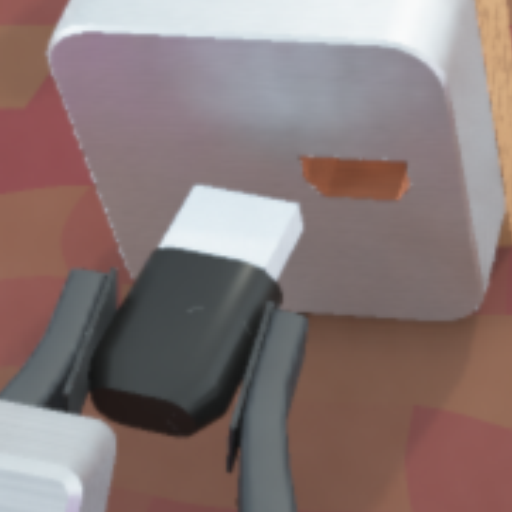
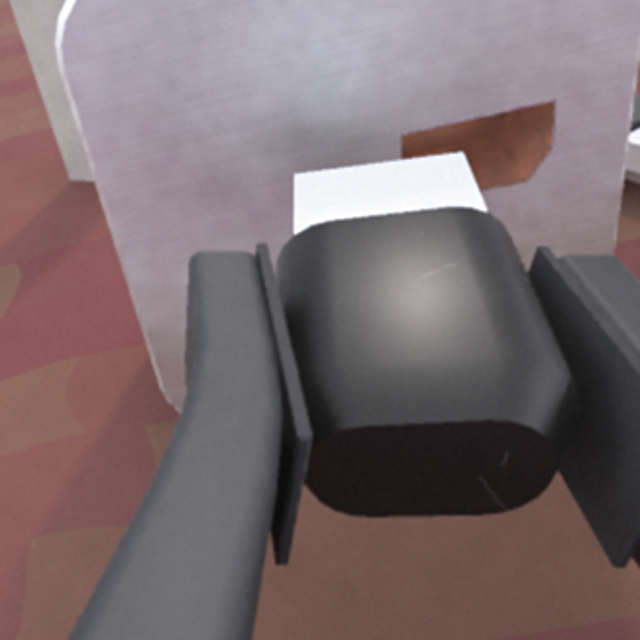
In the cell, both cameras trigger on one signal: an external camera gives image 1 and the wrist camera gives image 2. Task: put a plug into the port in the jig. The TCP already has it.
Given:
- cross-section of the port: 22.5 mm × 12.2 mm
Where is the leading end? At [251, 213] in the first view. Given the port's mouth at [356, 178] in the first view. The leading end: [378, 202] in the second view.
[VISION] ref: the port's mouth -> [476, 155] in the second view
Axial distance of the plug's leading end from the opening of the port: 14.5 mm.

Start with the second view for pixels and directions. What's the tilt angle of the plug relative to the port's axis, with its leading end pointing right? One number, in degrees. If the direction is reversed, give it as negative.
7

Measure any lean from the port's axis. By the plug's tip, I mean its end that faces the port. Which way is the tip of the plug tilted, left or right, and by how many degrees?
Right, 7 degrees

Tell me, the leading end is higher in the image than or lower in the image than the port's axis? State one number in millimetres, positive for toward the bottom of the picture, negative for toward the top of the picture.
1

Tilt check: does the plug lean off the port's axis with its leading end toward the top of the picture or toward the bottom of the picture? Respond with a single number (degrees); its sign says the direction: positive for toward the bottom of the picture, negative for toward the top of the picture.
-1

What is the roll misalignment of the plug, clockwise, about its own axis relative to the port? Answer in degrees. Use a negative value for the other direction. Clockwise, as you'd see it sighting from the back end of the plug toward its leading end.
2
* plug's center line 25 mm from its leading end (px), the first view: [202, 304]
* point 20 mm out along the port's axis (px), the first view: [334, 250]
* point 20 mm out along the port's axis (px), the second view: [523, 214]
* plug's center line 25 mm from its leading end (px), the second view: [395, 301]
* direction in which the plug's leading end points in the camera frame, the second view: [0.15, -0.61, 0.78]
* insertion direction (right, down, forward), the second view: [0.02, -0.60, 0.80]
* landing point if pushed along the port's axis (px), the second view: [357, 161]
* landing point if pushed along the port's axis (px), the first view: [270, 162]
